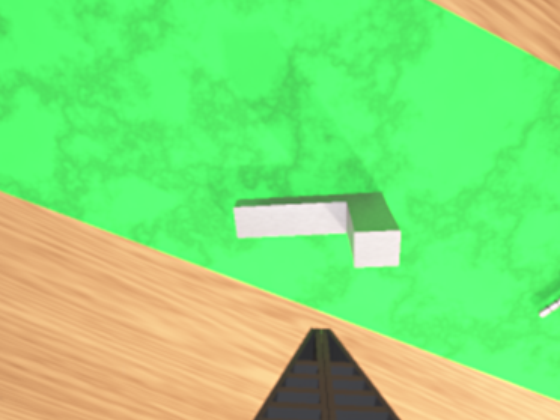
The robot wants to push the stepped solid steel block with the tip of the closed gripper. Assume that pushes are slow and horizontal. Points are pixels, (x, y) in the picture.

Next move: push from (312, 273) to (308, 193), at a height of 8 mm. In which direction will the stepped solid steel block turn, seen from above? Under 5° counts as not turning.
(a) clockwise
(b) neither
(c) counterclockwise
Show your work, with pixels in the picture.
In the picture, it goes mostly up.
The center of mass is at (334, 221). Projected to the push's height, it's at (333, 213).
The push's line passes left of the center of mass.
Pushing up, left of the center of mass, turns it clockwise.
Answer: a
